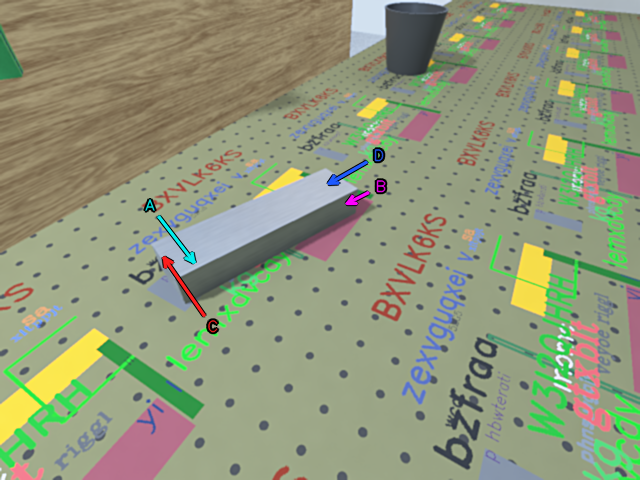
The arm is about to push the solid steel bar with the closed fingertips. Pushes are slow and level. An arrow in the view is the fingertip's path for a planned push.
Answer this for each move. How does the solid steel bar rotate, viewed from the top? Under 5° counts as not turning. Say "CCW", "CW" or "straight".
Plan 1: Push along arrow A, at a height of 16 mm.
CCW
